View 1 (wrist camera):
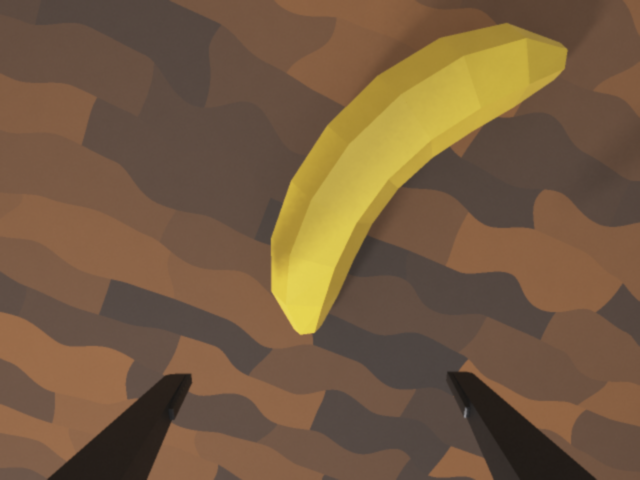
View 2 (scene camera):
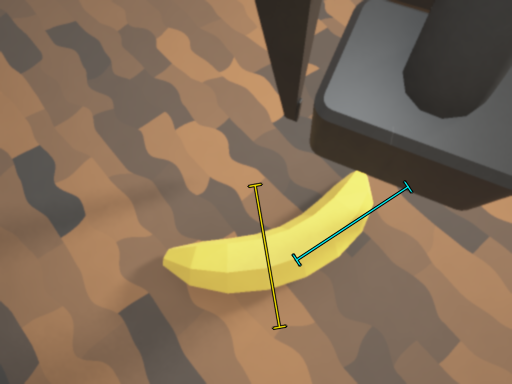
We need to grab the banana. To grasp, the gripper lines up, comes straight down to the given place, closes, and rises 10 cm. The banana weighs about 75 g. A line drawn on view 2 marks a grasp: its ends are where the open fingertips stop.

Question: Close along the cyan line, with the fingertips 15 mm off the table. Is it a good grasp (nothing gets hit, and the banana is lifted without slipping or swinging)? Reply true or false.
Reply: false
